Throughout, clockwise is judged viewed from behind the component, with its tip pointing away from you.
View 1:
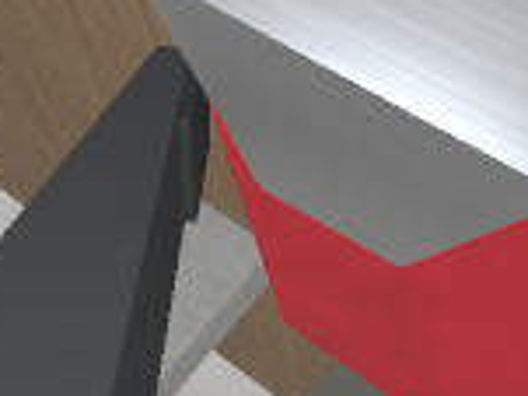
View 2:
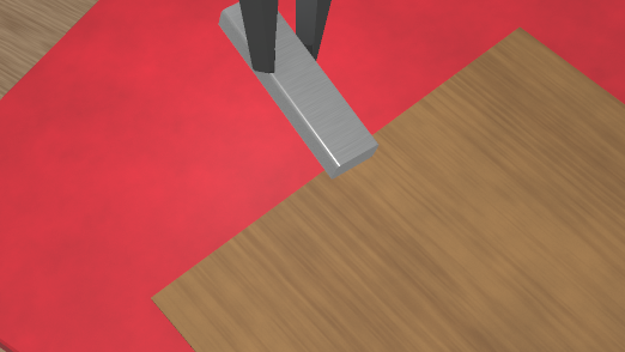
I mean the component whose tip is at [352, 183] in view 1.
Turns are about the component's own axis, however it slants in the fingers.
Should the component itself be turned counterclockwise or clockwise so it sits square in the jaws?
counterclockwise
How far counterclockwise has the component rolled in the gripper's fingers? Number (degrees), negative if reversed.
-27
